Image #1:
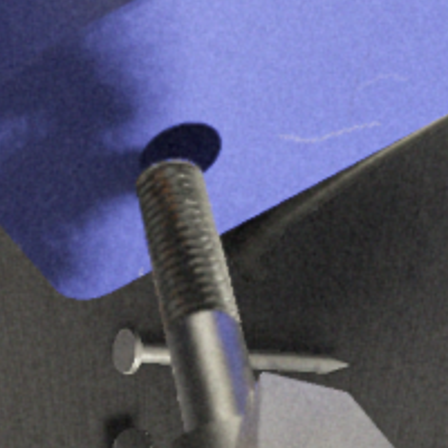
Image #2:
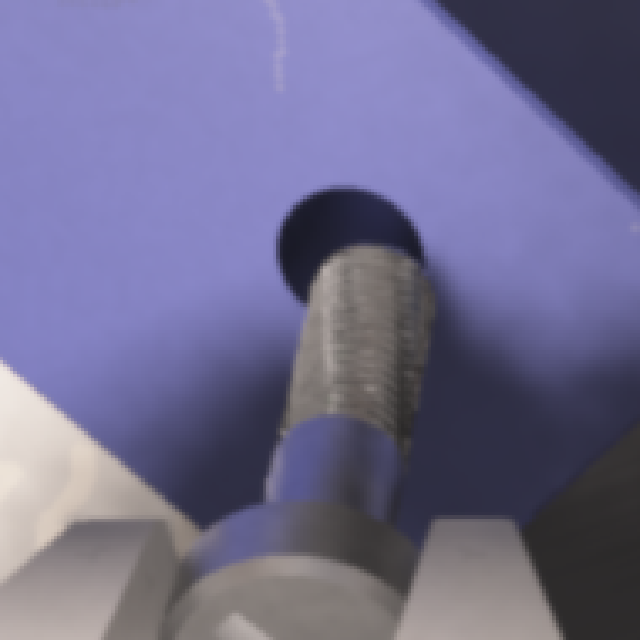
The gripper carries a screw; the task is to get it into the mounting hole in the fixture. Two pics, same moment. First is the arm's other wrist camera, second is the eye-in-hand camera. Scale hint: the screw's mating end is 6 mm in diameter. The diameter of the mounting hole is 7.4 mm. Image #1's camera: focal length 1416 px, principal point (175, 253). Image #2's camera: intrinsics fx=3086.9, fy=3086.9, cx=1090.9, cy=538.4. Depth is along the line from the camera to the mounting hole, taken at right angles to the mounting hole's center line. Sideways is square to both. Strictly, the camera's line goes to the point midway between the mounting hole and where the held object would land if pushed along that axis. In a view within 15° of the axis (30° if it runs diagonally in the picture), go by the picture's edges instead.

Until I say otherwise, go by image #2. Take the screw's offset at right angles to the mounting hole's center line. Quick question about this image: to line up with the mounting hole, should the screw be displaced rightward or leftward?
It should be displaced leftward.
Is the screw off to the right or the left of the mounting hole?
It's off to the right.
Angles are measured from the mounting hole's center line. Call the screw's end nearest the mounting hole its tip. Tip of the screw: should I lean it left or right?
Right.
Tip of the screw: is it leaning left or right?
Left.
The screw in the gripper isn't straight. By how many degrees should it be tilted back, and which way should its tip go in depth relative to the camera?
5°, tip away from the camera
